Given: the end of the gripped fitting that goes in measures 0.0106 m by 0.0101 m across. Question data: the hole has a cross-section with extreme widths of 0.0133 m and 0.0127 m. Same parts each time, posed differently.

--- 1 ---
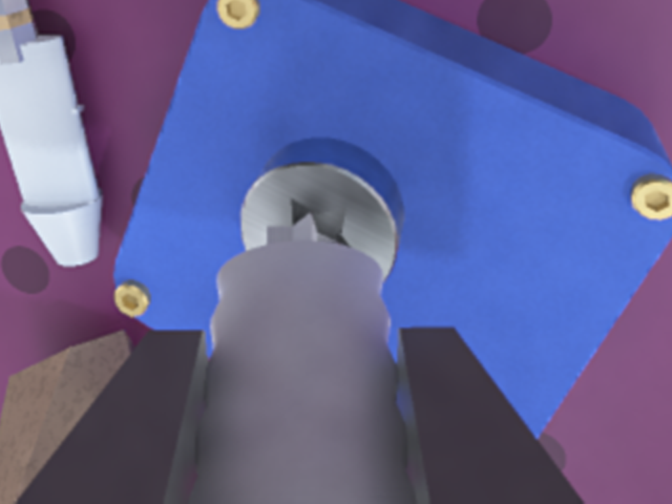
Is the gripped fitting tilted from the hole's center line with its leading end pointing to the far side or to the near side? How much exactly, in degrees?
0°
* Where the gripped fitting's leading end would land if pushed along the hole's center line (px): (304, 231)

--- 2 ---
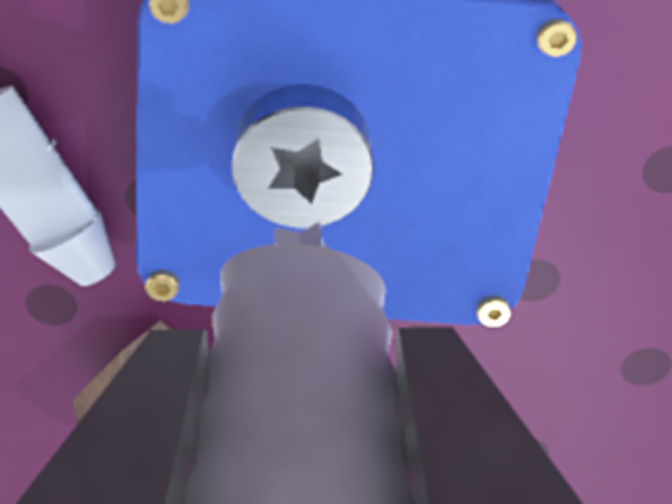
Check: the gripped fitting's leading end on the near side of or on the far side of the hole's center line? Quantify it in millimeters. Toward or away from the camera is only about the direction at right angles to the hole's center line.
0.6 mm to the far side
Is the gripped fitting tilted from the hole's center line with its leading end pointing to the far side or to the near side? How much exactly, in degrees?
3° to the far side
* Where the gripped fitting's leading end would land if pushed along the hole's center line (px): (304, 173)

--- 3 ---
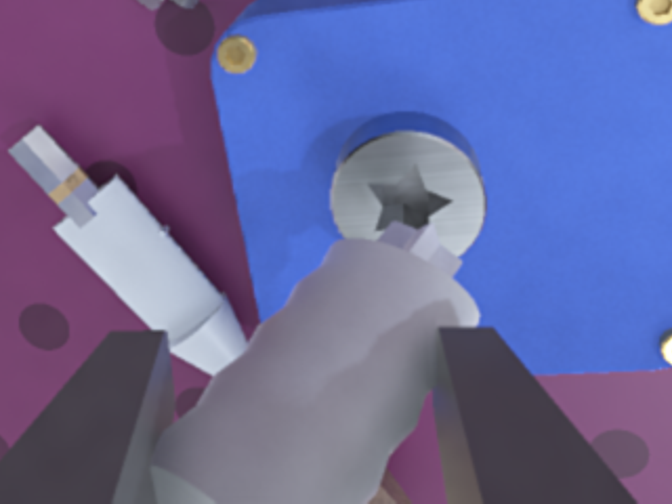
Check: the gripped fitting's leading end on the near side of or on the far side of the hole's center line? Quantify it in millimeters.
0.2 mm to the near side
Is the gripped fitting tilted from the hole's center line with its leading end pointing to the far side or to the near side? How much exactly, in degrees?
12° to the near side
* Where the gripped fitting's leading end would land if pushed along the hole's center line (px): (423, 203)
